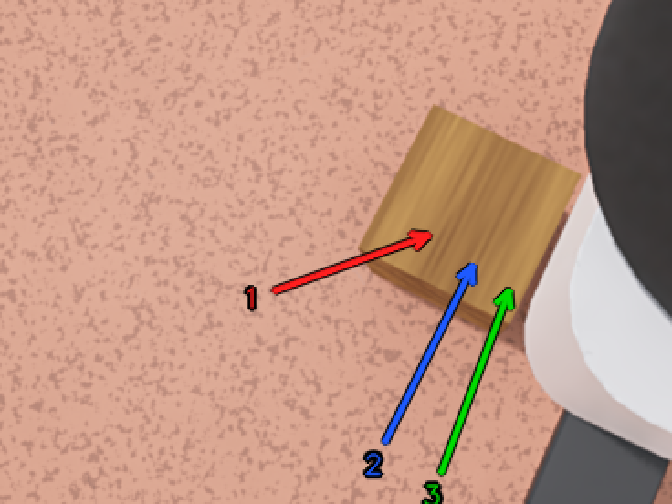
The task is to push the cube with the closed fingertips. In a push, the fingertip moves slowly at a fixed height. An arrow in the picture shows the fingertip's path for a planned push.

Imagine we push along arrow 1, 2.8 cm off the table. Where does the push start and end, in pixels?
From (275, 290) to (427, 235)

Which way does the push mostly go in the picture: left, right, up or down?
right

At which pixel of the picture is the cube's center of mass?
(468, 226)

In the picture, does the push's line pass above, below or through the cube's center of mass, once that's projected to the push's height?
Through it

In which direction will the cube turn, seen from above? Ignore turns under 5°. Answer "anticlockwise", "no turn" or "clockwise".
no turn
